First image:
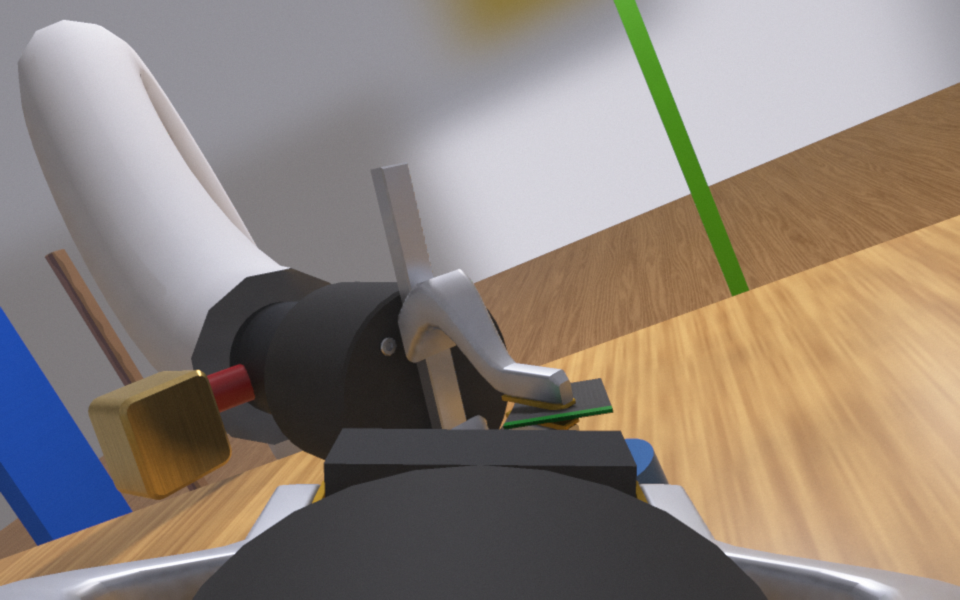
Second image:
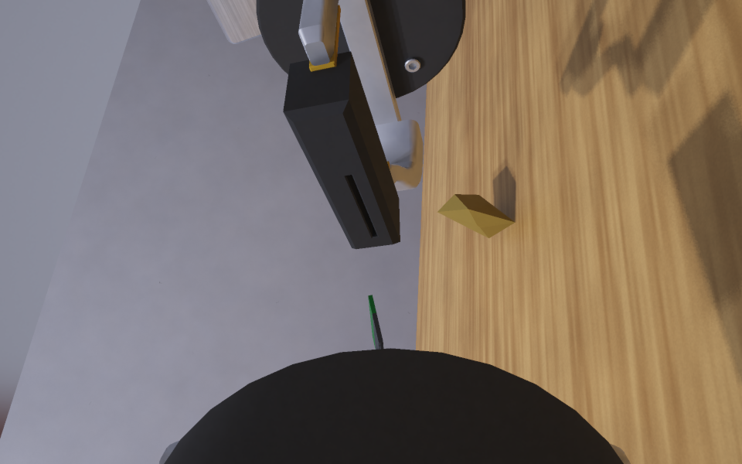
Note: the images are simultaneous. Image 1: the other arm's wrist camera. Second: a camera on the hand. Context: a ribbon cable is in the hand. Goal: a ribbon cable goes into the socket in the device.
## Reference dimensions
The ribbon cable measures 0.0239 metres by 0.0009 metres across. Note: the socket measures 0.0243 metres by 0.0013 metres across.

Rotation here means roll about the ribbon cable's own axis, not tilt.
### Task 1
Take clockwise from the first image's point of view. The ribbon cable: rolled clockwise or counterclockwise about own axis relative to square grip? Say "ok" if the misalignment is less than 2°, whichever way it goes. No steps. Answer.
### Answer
ok
